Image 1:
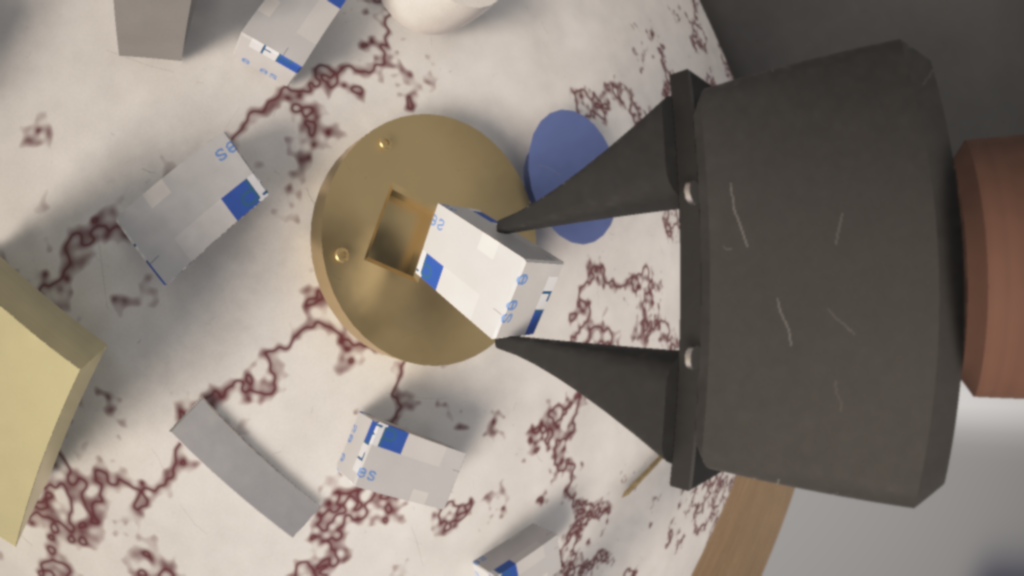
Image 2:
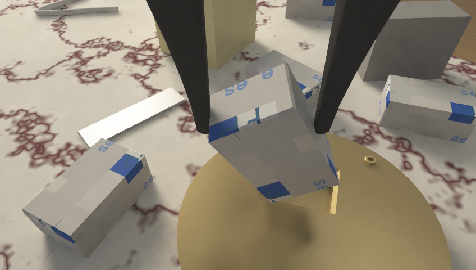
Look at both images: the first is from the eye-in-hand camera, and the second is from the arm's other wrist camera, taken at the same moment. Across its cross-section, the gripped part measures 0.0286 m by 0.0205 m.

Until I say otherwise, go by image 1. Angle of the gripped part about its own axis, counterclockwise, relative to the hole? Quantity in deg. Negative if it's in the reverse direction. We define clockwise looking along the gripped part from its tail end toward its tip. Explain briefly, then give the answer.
Across its tip, its midline runs from (435, 270) to (457, 207)
Matched to the hole, that would run from (428, 268) to (464, 210)
So it's rolled about 18° counterclockwise
So: 18

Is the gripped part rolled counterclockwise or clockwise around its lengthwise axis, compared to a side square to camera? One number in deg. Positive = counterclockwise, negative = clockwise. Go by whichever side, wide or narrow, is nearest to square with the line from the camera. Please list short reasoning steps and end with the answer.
Across its tip, its midline runs from (435, 270) to (457, 207)
Square to the camera, that would run from (426, 267) to (466, 211)
So it's rolled about 23° counterclockwise
So: 23

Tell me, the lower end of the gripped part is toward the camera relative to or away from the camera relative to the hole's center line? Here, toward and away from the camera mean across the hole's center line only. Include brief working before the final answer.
Image 1: tip at (446, 239), hole at (404, 232)
Image 2: tip at (300, 172), hole at (301, 181)
Let g be the gap along the axis, d the offset away from image 1's camera, and s the offset downward in image 1
s ≈ 5.7 mm
In image 1 it looks 15.4 mm out along the axis: 0.48 g + 0.88 d - 0.03 s = 15.4
In image 2 it looks 3.6 mm out along the axis: 0.61 g - 0.67 d - 0.41 s = 3.6
Solving: g = 18.2 mm, d = 7.7 mm
So: Away

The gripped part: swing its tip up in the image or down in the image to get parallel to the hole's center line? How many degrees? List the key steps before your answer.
Tip at (446, 239)
30 mm back along its center line: (493, 274)
If it were straight, that would be at (494, 232)
The difference has a component of 41.5 px down in the image
At about 2.88 px/mm, that's 41.5 / 2.88 = 14.4 mm
Its tail end leans asin(14.4 / 30) = 29° that way, so its tip points up in the image
So: Down, 29°

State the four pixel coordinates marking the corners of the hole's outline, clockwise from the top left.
(394, 188), (437, 211), (415, 276), (369, 256)

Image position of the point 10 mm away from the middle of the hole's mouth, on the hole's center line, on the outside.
(416, 230)

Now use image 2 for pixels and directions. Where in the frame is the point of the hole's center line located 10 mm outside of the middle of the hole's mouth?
(303, 168)

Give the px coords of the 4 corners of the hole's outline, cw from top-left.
(275, 157), (335, 171), (331, 209), (264, 192)

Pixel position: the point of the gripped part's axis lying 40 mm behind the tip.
(259, 117)

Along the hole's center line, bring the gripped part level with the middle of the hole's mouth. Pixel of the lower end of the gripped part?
(295, 197)

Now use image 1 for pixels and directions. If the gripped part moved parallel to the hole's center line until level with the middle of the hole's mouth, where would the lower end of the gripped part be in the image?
(422, 243)

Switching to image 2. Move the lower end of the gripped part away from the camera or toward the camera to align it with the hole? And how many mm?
Away, 9.6 mm

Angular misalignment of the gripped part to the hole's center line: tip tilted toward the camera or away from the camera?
Away

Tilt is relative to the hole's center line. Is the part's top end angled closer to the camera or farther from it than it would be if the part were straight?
It's angled closer to the camera.
